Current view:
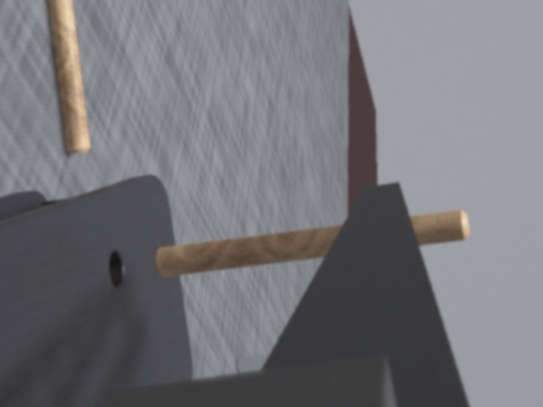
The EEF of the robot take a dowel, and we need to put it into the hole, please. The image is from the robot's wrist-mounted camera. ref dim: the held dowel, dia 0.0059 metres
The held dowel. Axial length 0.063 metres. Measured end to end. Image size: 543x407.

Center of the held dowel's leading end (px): [157, 262]
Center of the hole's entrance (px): [117, 268]
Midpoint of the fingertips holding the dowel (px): [387, 217]
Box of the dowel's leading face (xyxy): [153, 252, 161, 273]
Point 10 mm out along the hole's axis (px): [164, 263]
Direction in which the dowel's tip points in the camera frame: [-0.99, 0.14, 0.10]
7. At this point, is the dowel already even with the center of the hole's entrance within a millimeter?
No
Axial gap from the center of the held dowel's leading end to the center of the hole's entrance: 8.6 mm
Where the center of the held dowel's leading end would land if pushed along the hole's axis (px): [116, 267]
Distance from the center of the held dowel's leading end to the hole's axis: 0.2 mm
